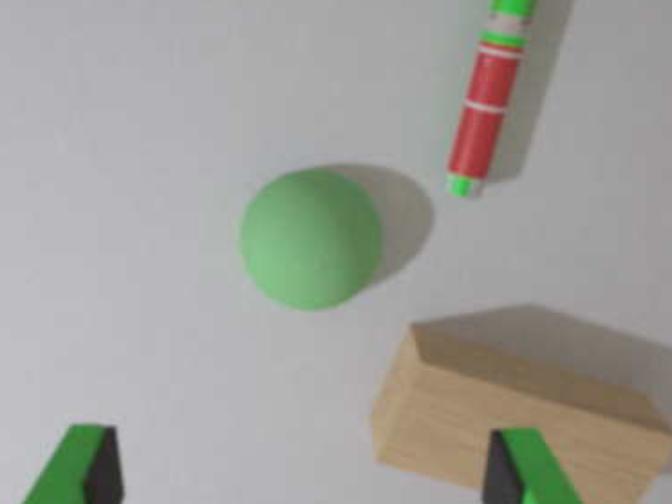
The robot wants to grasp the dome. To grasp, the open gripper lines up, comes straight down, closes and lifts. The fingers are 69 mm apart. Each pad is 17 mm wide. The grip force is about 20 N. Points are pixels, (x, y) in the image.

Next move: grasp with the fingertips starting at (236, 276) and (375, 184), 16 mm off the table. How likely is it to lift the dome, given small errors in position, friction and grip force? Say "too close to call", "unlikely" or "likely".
too close to call
